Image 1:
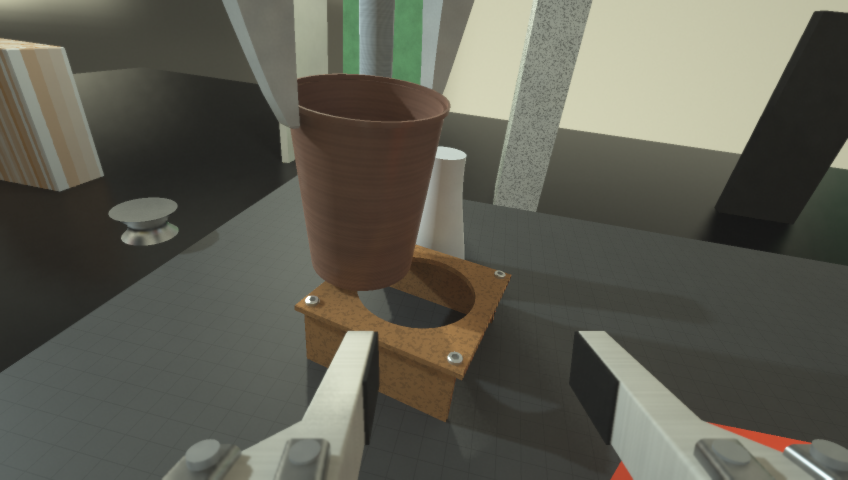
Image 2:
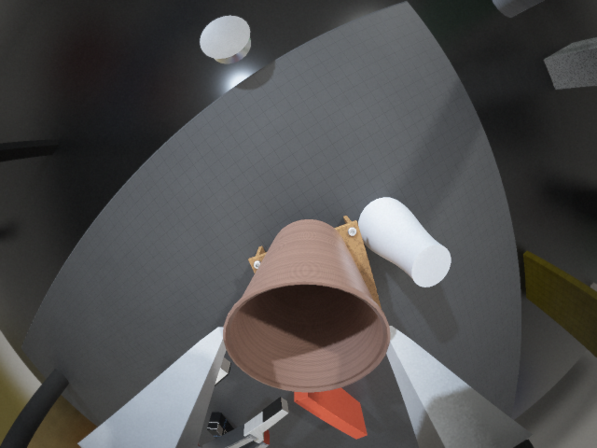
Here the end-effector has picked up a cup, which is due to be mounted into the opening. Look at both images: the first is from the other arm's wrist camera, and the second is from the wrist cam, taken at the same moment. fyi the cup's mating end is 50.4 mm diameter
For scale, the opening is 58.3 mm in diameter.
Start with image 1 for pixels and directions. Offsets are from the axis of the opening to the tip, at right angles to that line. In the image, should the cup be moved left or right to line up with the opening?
Right
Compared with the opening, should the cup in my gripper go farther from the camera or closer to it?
It should go closer to the camera.
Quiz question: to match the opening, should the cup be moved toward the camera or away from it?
Toward it
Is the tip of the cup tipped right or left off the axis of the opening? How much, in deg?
Left, 1°
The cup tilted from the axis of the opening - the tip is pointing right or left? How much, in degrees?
Left, 1°
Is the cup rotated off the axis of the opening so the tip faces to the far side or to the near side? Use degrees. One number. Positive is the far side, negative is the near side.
5
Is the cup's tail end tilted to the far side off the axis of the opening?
No
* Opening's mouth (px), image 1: (416, 288)
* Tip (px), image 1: (362, 257)
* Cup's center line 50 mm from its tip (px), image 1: (365, 168)
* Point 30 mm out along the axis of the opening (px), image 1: (422, 234)
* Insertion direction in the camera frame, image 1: [-0.10, 0.87, 0.49]
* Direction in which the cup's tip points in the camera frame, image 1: [-0.11, 0.81, 0.57]
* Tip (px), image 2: (308, 255)
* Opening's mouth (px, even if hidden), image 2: (321, 289)
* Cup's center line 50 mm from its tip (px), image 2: (307, 301)
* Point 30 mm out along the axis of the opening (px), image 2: (325, 313)
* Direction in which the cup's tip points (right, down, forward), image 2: [0.05, -0.35, 0.94]
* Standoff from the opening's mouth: 0.0057 m
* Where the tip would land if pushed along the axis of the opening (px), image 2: (308, 251)
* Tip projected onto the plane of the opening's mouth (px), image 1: (362, 267)
